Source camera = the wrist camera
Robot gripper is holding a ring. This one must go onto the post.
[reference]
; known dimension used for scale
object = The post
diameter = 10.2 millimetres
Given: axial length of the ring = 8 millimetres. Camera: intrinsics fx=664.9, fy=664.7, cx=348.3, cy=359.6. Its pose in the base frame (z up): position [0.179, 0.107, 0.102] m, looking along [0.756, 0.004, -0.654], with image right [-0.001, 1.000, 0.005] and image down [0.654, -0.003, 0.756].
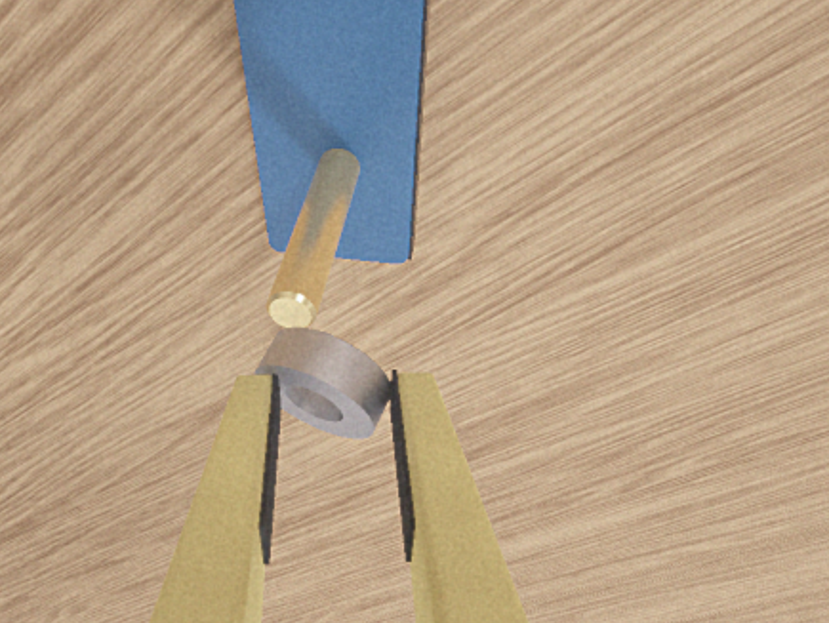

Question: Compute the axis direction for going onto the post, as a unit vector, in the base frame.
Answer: [0.00, 0.18, -0.98]

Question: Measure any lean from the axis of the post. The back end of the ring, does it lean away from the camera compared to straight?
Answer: Yes

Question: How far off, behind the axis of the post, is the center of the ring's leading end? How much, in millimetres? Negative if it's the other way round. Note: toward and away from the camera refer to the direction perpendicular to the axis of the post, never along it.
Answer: -3

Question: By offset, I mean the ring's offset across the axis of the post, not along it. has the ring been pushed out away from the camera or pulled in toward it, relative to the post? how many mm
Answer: pulled in toward the camera, 3 mm

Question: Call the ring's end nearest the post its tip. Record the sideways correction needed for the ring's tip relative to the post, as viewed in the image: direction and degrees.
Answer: Left, 11.4°

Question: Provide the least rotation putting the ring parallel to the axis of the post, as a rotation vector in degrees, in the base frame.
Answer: [-15, -12, -2]

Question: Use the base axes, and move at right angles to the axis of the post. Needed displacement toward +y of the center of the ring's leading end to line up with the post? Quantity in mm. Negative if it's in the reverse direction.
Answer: -11
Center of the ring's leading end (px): [333, 365]
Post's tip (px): [290, 313]
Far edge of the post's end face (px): [286, 327]
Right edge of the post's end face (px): [310, 320]
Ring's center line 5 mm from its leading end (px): [321, 388]
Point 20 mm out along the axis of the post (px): [263, 393]
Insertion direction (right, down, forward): [0.18, -0.75, 0.64]
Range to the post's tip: 13.1 cm
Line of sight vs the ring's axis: 66.7°
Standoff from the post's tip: 12 mm
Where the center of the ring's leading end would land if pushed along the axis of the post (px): [345, 319]
